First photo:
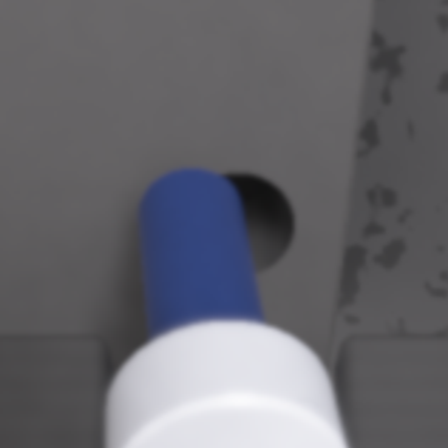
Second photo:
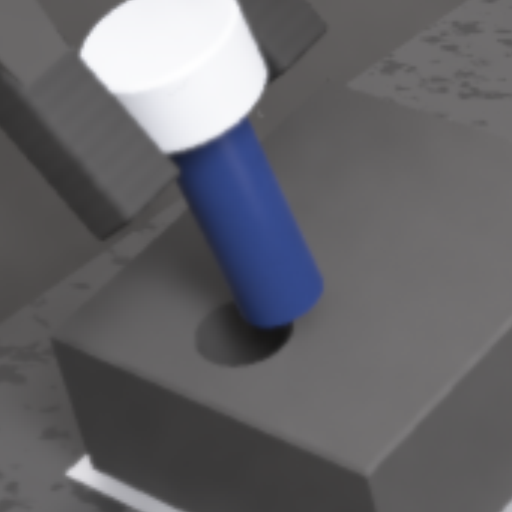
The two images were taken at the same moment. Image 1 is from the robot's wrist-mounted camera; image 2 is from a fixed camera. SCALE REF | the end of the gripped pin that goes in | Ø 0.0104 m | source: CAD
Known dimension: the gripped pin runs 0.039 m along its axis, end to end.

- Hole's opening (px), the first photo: (237, 226)
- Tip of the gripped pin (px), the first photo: (189, 213)
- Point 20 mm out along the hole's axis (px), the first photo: (243, 324)
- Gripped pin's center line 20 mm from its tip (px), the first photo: (208, 337)
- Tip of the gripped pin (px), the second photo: (281, 295)
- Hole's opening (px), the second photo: (243, 331)
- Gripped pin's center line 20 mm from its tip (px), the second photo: (219, 165)
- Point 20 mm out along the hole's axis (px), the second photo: (206, 198)
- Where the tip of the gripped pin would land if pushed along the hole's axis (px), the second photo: (285, 312)
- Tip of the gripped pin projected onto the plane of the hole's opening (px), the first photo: (190, 202)

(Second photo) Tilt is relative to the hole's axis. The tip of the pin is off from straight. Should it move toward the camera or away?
away

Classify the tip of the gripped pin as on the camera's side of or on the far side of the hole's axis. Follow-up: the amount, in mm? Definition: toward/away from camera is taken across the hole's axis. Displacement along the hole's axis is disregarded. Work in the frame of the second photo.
1.5 mm to the far side
